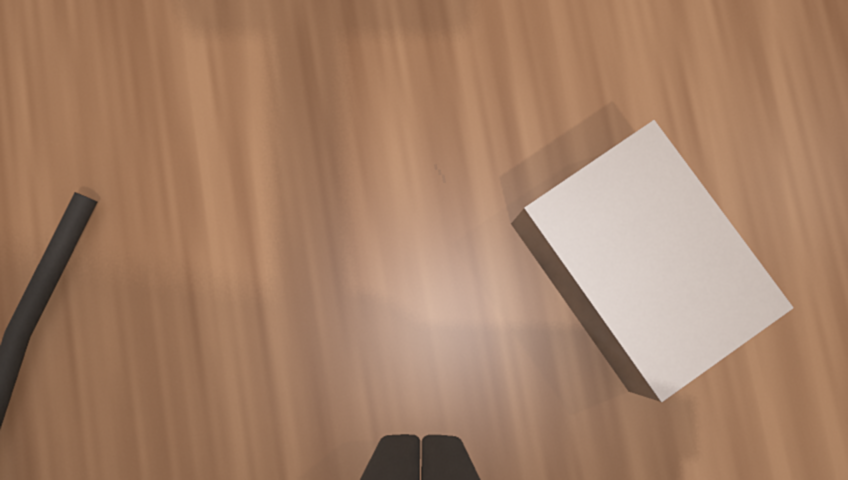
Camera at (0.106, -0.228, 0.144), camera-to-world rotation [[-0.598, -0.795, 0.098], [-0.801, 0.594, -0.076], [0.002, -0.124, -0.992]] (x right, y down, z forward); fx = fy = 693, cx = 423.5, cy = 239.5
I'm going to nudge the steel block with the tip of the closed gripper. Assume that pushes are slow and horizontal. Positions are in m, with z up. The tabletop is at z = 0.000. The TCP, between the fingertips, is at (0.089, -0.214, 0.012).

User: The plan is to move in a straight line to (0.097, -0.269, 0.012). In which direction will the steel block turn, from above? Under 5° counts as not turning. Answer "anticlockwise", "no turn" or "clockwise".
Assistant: clockwise

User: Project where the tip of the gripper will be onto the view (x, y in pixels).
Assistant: (624, 236)

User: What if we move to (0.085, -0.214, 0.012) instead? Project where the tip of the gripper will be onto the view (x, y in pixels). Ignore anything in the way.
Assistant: (433, 463)
